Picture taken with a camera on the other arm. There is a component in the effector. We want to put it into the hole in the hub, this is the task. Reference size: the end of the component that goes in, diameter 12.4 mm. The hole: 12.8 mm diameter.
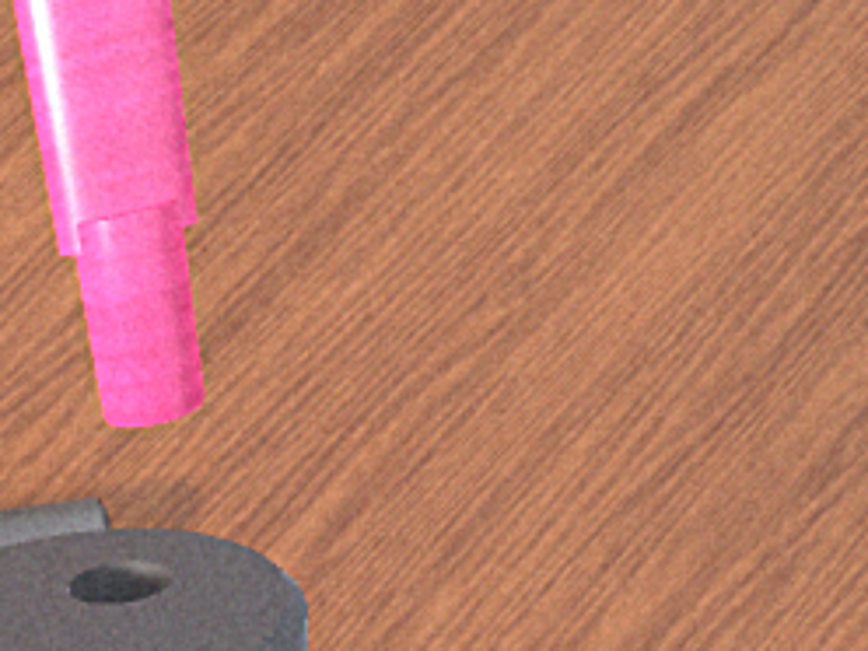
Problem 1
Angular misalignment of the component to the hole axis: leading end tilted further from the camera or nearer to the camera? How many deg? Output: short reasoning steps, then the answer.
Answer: If it were straight, the component would be seen about 75° from end-on
It's seen about 75° from end-on
Its tail end leans 75 - 75 = 0°
=> 0°
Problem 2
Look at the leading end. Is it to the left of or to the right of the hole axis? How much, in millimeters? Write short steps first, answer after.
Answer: Leading end at [154, 410], hole at [119, 581]
Gap along the axis ≈ 16.0 mm
Pushed straight in, it lands at [165, 535]
Its miss has a component of 50.1 px to the right
Scale that way ≈ 8.03 px/mm
Offset = 50.1 / 8.03 = 6.2 mm
=> Right, 6.2 mm
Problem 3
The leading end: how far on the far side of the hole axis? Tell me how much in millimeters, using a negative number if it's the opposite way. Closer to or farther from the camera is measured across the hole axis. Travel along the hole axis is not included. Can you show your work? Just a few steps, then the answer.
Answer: Leading end at [154, 410], hole at [119, 581]
Gap along the axis ≈ 16.0 mm
Pushed straight in, it lands at [165, 535]
Its miss has a component of 40.1 px further from the camera
Scale that way ≈ 3.03 px/mm
Offset = 40.1 / 3.03 = 13.2 mm
=> 13.2
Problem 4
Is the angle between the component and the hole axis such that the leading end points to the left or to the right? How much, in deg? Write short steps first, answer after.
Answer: Leading end at [154, 410]
30 mm back along its center line: [112, 131]
If it were straight, that would be at [131, 127]
The difference has a component of 19.7 px to the left
At about 9.39 px/mm, that's 19.7 / 9.39 = 2.1 mm
Its tail end leans asin(2.1 / 30) = 4° that way, so its leading end points to the right
=> Right, 4°
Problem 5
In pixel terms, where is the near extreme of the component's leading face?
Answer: [157, 423]
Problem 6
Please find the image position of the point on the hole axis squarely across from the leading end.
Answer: [105, 450]
